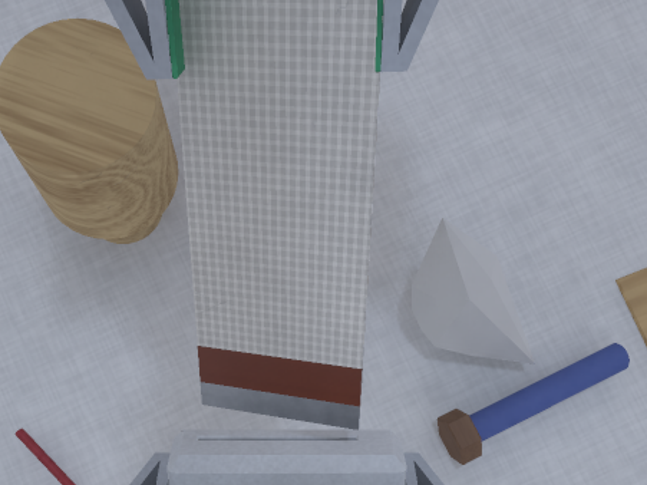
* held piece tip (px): (278, 416)
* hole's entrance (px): (277, 438)
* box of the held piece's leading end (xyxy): [204, 403, 355, 429]
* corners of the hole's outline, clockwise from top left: (198, 436), (355, 436), (355, 439), (198, 439)
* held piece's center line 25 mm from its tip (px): (276, 254)
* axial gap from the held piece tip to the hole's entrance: 6 mm
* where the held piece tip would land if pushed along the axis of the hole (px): (278, 451)
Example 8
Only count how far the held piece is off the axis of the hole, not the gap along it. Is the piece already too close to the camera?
Yes
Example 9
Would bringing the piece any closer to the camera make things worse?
Yes
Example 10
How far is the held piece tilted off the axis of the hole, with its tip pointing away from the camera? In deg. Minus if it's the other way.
1
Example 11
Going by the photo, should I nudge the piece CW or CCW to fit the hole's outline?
Nudge it 18° CCW.
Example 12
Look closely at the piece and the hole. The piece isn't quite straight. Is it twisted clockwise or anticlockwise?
clockwise
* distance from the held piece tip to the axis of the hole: 4 mm
